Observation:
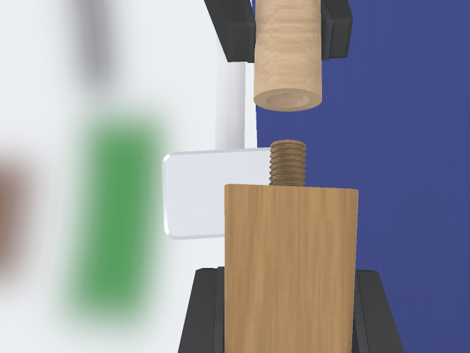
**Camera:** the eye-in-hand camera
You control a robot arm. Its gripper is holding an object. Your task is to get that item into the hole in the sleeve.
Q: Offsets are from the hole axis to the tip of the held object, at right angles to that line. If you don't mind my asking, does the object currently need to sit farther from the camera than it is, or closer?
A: closer
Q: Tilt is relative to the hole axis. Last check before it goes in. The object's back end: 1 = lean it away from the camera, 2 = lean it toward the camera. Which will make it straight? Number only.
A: 1
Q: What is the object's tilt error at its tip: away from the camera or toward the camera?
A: The tip is off by 2° away from the camera.
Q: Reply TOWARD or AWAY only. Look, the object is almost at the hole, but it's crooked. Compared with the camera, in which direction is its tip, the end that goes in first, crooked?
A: AWAY
